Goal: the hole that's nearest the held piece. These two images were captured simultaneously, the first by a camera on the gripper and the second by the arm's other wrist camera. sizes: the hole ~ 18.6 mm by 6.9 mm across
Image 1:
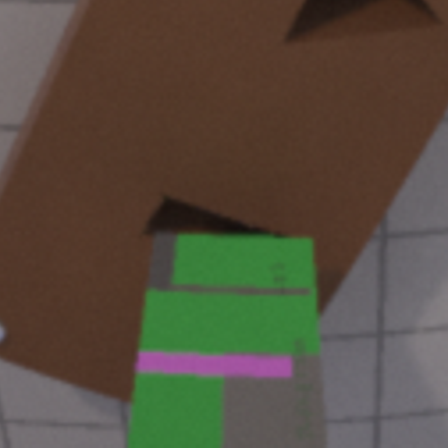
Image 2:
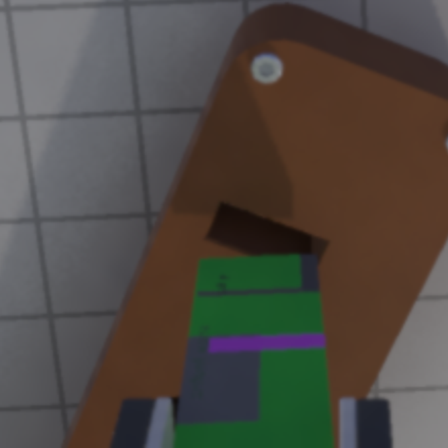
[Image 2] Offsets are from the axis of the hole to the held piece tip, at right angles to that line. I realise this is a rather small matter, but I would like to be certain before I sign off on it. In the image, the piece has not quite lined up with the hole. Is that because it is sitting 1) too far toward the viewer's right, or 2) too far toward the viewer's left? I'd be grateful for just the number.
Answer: 2

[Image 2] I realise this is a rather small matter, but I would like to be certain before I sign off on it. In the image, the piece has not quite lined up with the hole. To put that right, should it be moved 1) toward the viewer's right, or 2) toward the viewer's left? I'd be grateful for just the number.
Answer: 1

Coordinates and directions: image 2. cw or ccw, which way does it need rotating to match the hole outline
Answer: cw

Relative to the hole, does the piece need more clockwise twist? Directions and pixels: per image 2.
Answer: Yes.

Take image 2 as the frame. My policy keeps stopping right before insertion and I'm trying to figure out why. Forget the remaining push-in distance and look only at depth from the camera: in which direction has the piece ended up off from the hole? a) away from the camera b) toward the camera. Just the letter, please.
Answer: a

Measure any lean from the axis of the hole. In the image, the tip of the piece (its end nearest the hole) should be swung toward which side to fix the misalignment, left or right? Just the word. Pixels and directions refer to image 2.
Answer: right

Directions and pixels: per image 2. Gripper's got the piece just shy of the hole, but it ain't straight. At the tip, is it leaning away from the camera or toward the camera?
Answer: Away

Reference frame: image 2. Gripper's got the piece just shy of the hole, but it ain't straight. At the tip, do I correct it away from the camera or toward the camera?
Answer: Toward

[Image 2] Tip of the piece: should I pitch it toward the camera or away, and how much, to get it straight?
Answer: Toward, 3°
